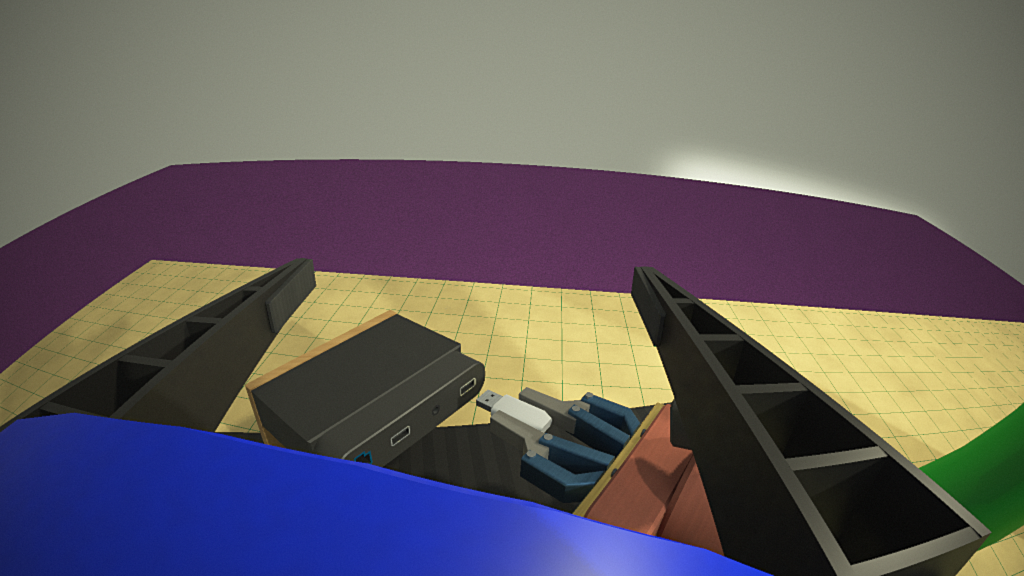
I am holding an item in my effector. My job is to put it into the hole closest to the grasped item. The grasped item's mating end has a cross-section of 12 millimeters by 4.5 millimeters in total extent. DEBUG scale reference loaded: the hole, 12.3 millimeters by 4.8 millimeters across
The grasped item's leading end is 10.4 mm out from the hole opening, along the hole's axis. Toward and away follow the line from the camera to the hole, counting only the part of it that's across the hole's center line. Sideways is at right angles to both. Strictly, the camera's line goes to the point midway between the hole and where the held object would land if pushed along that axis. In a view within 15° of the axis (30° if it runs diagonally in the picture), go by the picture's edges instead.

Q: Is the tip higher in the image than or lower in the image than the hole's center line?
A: lower
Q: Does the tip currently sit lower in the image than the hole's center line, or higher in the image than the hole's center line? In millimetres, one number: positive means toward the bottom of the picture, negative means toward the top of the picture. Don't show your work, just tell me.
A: 1.8
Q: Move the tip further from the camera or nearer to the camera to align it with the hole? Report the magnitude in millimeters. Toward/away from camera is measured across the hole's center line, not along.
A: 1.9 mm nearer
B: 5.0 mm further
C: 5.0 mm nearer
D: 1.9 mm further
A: A
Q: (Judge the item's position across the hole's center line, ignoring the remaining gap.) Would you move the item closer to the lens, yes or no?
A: Yes
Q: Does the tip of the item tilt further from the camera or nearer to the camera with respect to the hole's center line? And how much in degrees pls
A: nearer, 2°
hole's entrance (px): (467, 386)
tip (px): (481, 397)
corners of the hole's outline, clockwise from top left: (460, 388), (474, 378), (474, 385), (461, 395)
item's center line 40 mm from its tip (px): (541, 424)
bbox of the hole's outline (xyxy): [460, 378, 474, 395]
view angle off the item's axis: 63°
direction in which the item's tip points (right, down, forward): [-0.84, -0.27, 0.48]
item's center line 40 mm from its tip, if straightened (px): (539, 425)
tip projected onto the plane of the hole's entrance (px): (467, 390)
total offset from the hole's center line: 2.6 mm
